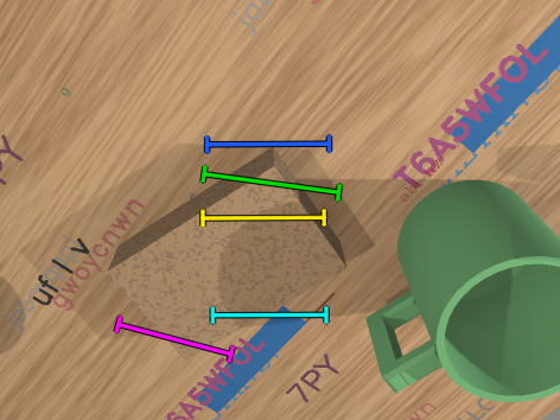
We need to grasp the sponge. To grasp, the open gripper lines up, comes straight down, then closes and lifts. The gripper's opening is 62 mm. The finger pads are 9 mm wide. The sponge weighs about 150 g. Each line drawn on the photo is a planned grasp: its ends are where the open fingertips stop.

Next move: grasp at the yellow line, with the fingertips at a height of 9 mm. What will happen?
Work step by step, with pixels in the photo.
Open fingertips: [202, 218] and [324, 217]
Way in: a finger hits the sponge at [200, 240].
Answer: A finger hits the sponge on the way in.
